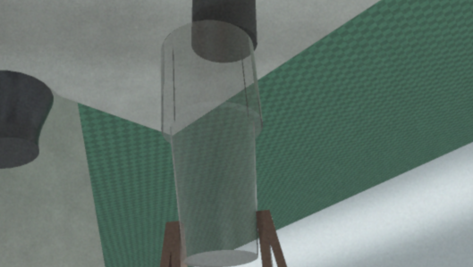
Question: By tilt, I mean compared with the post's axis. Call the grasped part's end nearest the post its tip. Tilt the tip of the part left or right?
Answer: Right
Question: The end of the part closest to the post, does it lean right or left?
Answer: It leans left.
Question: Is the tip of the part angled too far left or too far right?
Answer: Too far left
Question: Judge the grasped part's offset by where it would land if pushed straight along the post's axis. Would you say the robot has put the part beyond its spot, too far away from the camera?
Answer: No
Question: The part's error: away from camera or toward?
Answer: Toward the camera.
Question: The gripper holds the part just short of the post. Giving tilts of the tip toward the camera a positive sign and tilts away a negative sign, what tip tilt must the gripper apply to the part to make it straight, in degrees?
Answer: +6°
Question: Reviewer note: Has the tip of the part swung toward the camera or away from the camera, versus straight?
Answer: The tip has swung 6° away from the camera.
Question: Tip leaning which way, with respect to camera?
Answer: Away from the camera.
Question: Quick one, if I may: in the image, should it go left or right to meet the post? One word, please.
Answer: right
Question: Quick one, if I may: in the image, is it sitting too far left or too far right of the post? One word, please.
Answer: left
